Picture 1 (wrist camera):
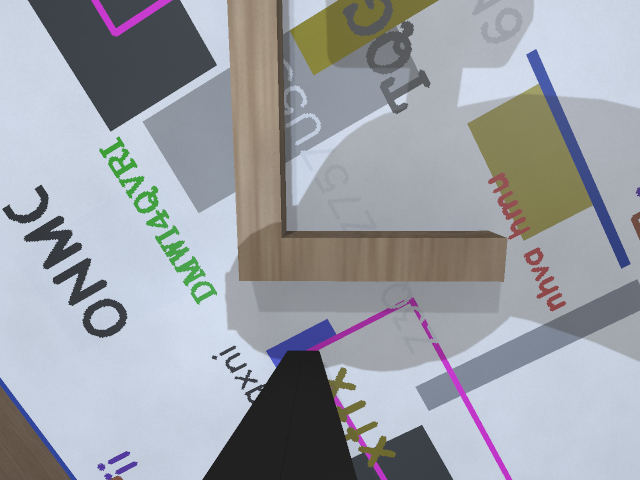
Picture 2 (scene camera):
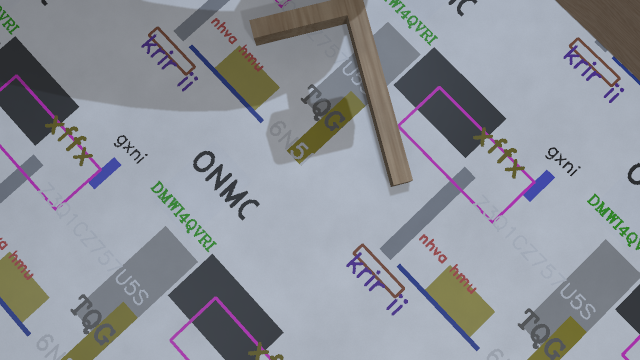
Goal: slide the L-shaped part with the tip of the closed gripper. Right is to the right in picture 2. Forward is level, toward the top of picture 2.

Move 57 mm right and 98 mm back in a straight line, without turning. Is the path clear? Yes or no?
No
